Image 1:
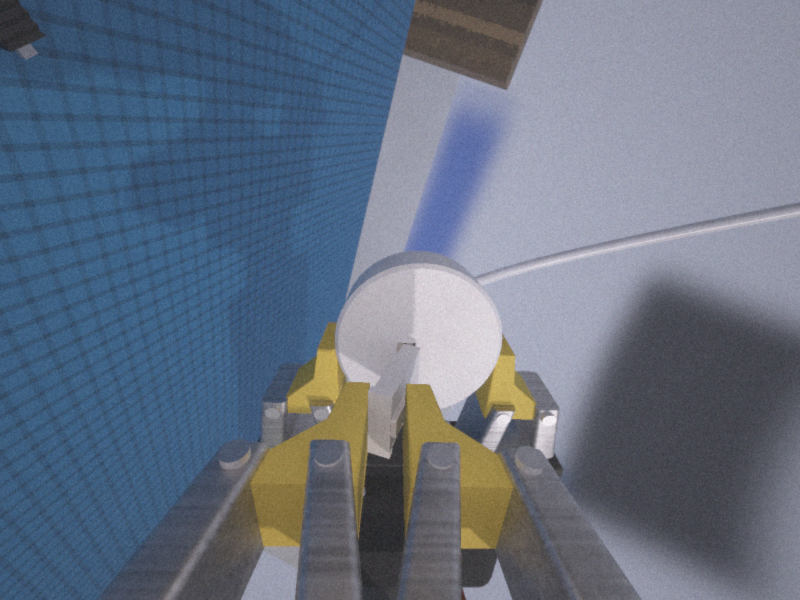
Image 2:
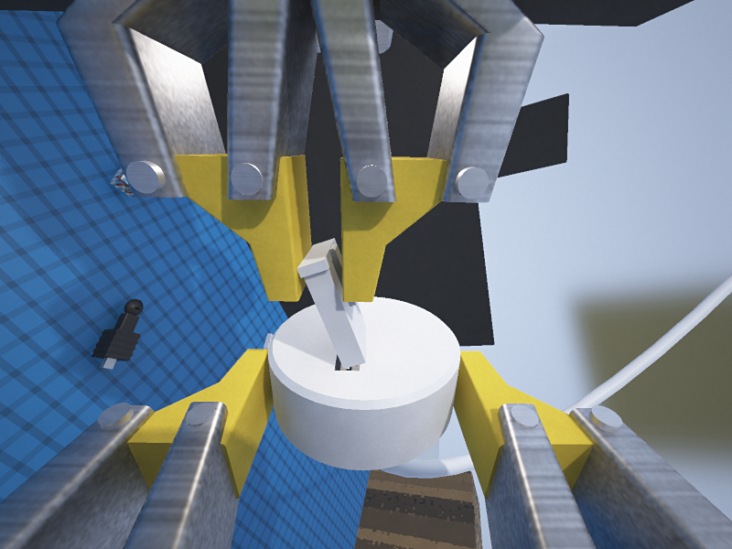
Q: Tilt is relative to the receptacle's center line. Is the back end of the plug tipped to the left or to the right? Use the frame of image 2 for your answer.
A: left
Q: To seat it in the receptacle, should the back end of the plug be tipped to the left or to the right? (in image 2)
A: right
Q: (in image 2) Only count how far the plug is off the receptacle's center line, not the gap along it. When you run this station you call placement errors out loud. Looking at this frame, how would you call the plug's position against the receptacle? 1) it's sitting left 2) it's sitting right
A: 2
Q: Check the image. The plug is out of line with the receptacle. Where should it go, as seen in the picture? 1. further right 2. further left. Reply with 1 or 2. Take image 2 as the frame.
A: 2
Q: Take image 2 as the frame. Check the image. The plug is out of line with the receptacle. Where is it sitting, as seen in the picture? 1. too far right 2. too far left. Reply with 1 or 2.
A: 1
